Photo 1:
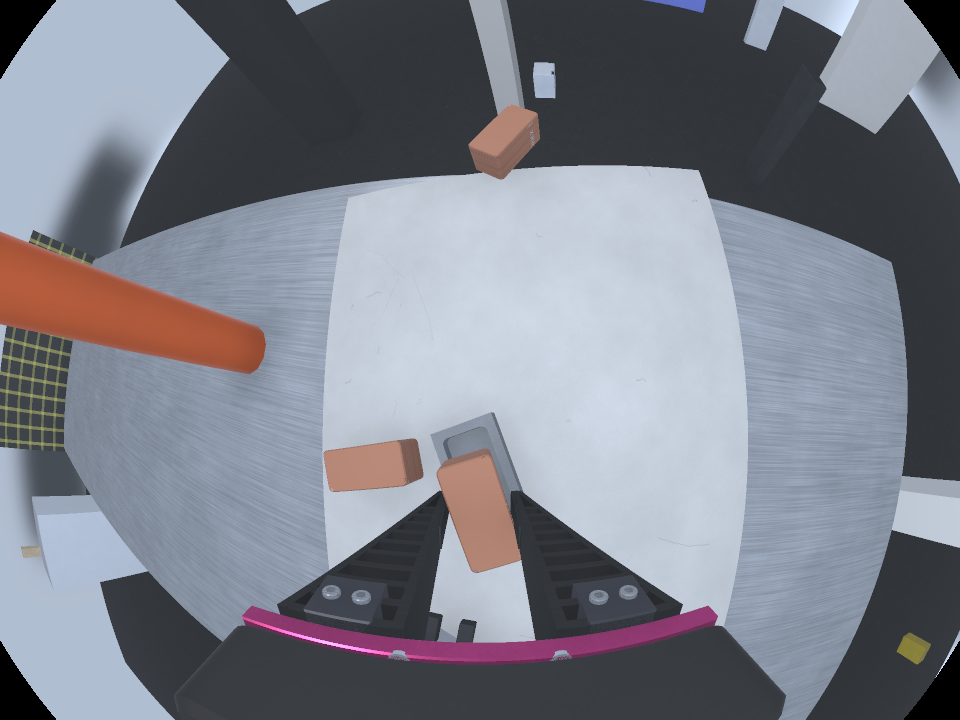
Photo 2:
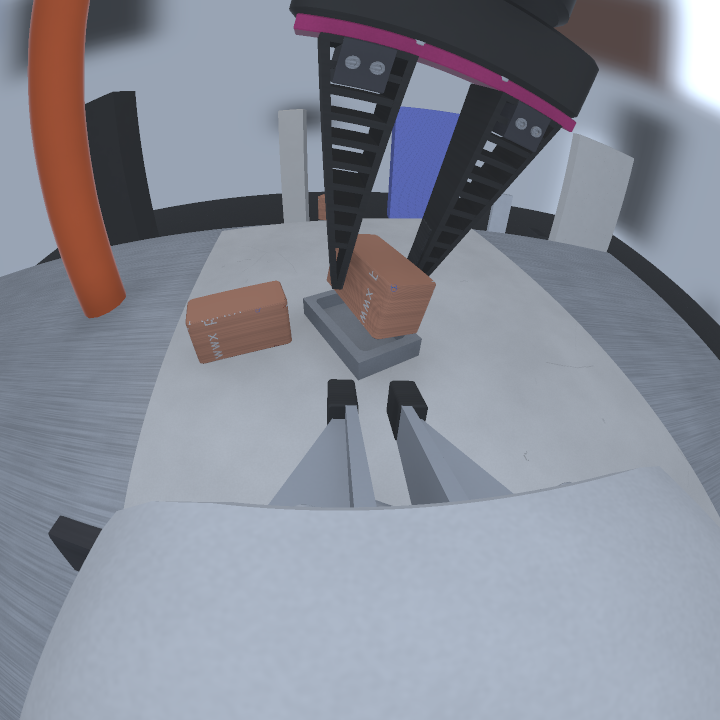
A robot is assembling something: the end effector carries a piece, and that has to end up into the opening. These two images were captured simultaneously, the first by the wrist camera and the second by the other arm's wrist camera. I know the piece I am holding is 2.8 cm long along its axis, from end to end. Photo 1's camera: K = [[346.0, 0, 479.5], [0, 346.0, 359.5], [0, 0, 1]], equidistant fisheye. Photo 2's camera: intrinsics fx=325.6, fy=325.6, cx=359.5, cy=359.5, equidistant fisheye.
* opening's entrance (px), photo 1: [479, 478]
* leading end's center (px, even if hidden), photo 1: [481, 501]
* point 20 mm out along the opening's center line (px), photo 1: [472, 484]
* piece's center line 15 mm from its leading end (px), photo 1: [481, 509]
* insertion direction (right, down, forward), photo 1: [0.19, 0.16, 0.97]
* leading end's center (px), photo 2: [369, 304]
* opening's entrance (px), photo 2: [357, 316]
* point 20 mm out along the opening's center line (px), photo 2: [358, 285]
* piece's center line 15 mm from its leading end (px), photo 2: [376, 279]
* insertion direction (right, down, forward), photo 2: [-0.03, 0.74, 0.67]
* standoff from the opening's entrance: 14.6 mm
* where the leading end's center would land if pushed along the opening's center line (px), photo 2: [367, 326]
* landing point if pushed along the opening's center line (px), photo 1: [485, 496]
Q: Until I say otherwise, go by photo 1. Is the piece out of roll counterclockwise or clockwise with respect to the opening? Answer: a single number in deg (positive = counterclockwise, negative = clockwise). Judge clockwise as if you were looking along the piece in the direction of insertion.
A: -2
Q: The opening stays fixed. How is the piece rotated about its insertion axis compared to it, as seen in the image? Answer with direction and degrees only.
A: clockwise 2 degrees
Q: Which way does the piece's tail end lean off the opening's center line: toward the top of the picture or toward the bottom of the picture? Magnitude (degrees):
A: 1 deg down
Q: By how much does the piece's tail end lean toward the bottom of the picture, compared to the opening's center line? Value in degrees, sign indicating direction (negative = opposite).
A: 1
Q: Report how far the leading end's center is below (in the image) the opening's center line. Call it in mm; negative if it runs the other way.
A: 10.7
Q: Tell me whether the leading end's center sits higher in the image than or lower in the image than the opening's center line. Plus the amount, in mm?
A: 10.7 mm lower
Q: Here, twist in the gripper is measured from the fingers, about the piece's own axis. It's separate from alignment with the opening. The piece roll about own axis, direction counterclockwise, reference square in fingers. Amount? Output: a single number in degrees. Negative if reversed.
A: 18
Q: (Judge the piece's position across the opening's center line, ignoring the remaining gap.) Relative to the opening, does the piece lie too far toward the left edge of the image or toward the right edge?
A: It lies too far toward the right edge.
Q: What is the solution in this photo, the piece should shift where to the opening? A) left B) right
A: A
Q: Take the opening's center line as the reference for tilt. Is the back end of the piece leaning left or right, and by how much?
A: Right, 11°
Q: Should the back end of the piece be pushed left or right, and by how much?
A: Left, 11°
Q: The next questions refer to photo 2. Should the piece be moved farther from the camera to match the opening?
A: Yes
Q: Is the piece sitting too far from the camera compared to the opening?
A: No
